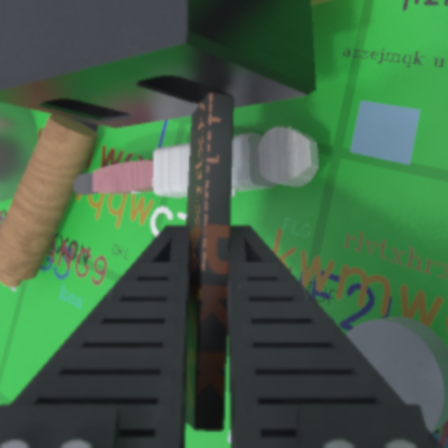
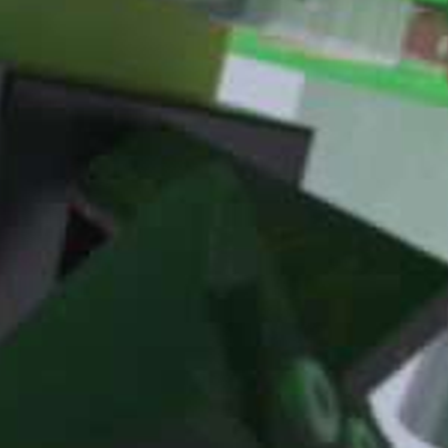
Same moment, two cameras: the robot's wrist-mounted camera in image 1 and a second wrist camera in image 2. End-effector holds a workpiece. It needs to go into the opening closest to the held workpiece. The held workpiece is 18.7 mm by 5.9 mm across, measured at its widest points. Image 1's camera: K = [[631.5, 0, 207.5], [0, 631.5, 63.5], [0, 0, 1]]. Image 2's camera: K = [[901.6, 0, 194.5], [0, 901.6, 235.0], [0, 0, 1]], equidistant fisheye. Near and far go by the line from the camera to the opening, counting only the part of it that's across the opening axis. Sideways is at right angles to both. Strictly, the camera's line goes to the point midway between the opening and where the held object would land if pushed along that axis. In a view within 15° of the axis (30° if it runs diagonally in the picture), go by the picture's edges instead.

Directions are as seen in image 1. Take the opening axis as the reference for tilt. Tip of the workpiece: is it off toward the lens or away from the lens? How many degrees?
Away from the lens, 3.0°
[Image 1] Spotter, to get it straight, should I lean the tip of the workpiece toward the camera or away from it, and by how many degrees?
Toward the camera, 3.0°
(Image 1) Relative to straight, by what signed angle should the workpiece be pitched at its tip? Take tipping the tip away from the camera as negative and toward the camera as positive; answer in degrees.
+3.0°
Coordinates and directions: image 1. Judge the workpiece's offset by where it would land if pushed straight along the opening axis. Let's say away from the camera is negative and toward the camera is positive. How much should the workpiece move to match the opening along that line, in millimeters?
+8 mm
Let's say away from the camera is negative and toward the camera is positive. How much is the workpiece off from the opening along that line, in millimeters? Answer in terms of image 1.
-8 mm
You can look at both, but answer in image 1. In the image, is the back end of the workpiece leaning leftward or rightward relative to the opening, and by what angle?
Leftward, 2.9°
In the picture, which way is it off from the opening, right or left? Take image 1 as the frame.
right
